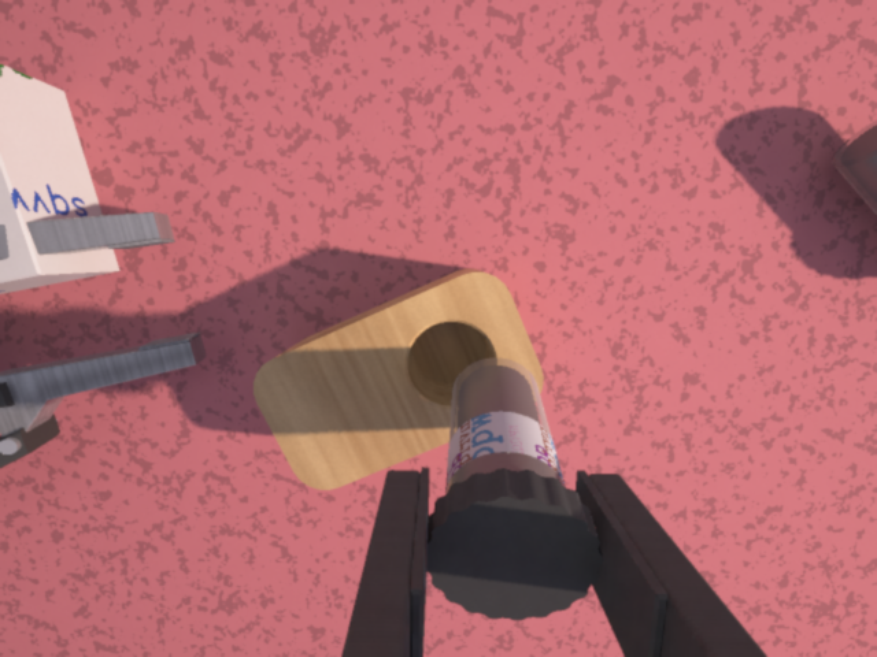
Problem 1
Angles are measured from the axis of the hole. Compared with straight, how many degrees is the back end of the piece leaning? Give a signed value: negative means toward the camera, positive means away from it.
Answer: +13°
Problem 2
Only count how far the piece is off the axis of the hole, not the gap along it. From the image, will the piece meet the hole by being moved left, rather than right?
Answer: Yes
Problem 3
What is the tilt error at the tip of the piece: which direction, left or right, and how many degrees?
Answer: Right, 7°
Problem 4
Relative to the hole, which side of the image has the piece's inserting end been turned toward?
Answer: Right
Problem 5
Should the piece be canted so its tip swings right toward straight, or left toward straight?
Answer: Left
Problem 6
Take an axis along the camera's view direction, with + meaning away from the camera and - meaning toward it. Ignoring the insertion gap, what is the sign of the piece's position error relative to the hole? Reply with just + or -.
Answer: +
